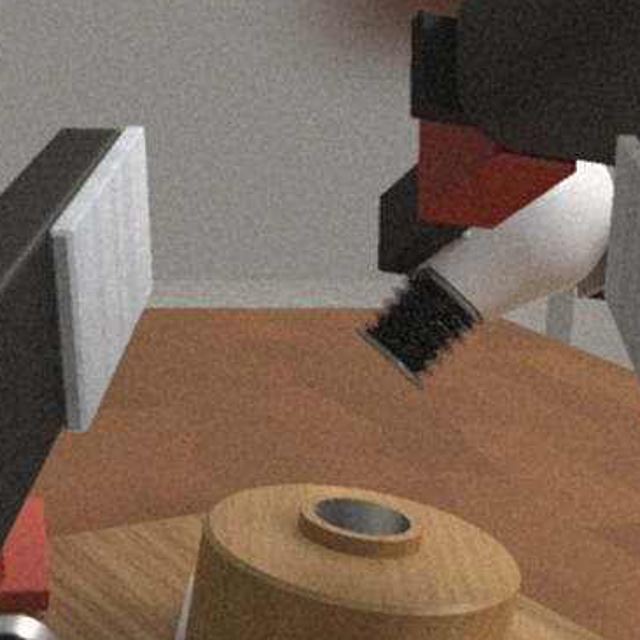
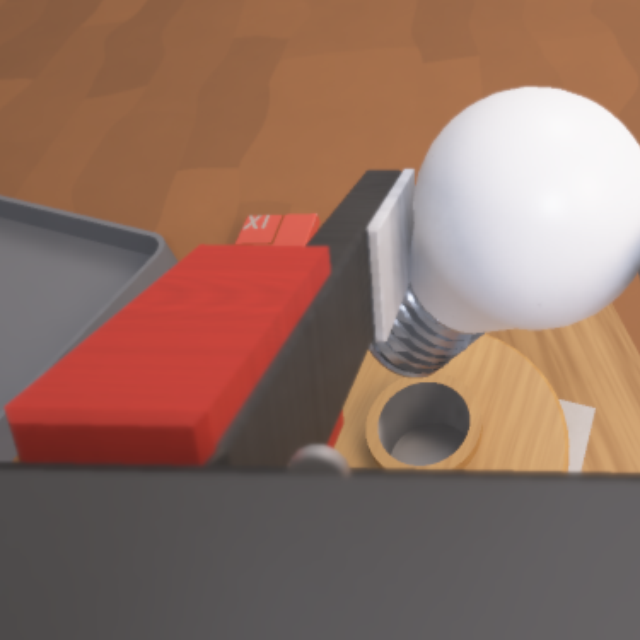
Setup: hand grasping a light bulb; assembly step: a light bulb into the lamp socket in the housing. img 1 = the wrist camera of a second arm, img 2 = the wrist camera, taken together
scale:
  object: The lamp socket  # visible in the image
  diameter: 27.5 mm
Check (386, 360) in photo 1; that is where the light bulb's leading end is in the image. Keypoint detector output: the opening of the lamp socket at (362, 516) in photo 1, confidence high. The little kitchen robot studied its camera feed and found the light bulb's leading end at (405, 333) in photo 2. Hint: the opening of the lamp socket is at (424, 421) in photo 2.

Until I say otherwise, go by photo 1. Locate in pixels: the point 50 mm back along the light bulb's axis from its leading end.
(510, 226)

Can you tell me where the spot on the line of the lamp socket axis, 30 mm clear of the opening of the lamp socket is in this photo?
(381, 411)

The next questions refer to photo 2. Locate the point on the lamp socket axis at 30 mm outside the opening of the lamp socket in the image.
(413, 366)

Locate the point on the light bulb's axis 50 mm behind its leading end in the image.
(517, 225)

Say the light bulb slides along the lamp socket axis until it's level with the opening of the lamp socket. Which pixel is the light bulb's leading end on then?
(422, 419)

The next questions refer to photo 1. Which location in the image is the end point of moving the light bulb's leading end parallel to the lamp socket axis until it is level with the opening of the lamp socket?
(359, 515)

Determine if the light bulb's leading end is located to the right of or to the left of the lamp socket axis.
left

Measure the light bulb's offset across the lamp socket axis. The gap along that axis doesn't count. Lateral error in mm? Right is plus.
-0.9 mm

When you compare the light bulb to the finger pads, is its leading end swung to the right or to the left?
left

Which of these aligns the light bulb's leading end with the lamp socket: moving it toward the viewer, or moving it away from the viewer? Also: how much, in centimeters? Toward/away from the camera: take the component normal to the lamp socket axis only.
toward, 0.04 cm

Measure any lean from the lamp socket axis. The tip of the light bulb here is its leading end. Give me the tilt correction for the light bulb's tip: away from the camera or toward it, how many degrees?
Away from the camera, 12°

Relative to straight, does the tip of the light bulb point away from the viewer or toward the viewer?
toward

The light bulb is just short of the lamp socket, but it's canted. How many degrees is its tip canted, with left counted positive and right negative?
+32°

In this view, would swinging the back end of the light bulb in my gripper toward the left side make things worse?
No
